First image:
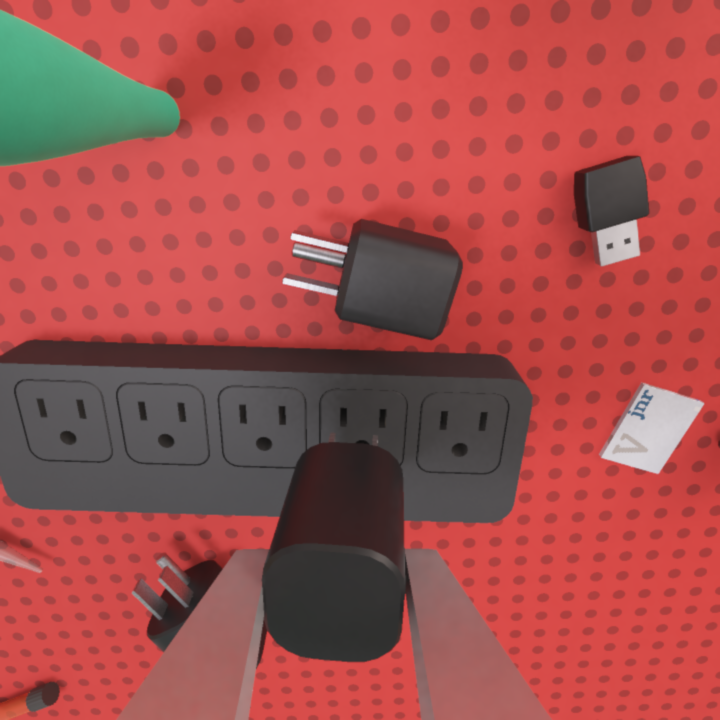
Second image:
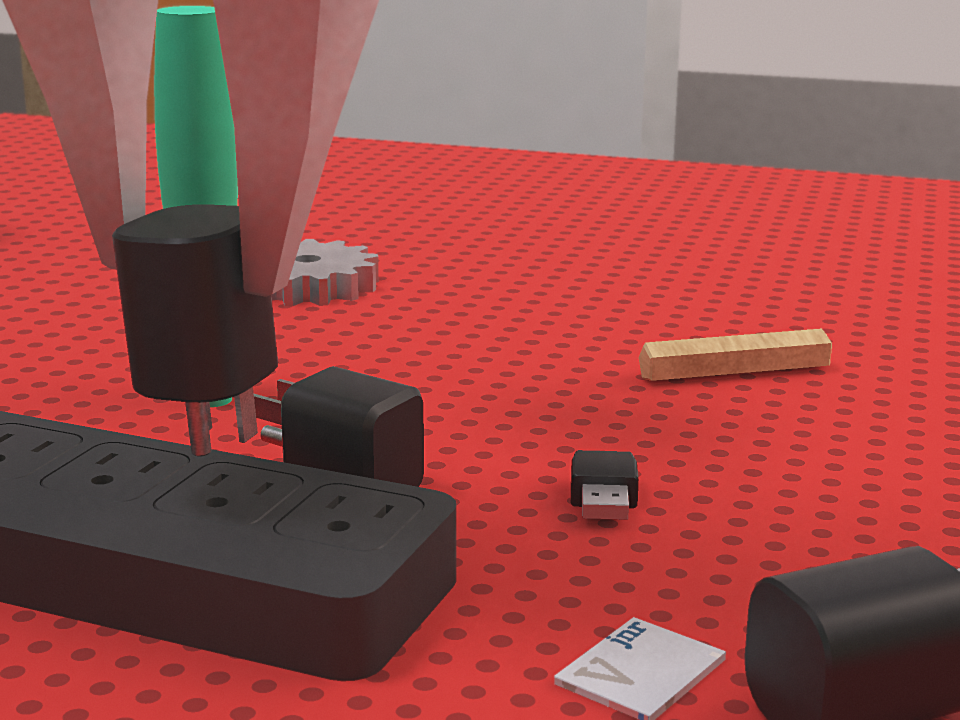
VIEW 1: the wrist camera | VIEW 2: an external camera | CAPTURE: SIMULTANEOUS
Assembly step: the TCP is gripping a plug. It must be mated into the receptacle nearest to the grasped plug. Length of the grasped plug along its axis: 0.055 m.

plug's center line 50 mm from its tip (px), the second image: (190, 241)
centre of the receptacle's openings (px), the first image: (362, 431)
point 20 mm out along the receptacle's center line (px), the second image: (225, 415)
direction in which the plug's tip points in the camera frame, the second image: [0.05, 0.94, 0.33]
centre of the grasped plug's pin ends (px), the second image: (214, 444)
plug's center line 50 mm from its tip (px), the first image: (334, 590)
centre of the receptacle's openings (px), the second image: (229, 492)
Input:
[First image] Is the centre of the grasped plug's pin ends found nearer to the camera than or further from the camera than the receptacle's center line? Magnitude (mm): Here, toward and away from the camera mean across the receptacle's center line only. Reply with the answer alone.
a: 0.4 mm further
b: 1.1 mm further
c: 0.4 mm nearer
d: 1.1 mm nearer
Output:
b
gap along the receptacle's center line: 12.8 mm
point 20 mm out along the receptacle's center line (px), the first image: (362, 467)
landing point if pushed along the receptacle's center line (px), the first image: (354, 434)
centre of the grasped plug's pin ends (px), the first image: (353, 456)
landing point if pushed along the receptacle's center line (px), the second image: (217, 492)
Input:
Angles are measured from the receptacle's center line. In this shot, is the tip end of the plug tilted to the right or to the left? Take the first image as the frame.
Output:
It's tilted to the right.
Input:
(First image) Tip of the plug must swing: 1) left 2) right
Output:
1
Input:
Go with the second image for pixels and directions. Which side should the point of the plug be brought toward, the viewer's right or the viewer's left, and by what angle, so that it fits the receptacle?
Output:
The viewer's left, 3°
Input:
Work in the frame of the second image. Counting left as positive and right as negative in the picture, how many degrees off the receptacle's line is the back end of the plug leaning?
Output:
3°
